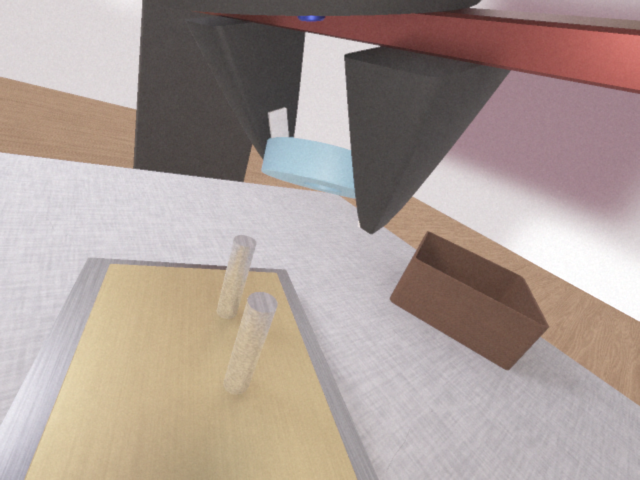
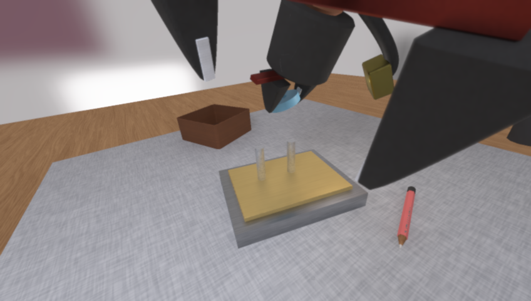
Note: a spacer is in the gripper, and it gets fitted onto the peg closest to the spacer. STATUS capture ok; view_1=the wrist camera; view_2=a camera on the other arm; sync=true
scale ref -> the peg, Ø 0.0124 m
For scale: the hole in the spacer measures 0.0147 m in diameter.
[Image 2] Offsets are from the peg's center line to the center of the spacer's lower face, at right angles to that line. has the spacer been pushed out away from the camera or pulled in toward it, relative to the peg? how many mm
pushed out away from the camera, 7.8 mm
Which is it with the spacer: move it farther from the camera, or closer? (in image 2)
Move it closer to the camera, 7.8 mm.
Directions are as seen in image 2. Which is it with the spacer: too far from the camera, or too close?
Too far from the camera, 7.8 mm.
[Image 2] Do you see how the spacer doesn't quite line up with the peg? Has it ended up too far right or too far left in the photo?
It's ended up too far left.
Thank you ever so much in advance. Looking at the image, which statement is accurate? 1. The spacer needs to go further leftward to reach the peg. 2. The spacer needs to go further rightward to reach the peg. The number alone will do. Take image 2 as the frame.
2
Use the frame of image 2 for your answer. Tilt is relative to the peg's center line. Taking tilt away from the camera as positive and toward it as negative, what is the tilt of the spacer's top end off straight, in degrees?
-5.5°
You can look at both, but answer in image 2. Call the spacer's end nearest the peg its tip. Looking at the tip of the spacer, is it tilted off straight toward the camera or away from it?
Away
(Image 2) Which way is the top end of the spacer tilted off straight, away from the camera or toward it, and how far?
Toward the camera, 5.5 degrees
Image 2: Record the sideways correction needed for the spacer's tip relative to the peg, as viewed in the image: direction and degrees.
Left, 18.8°
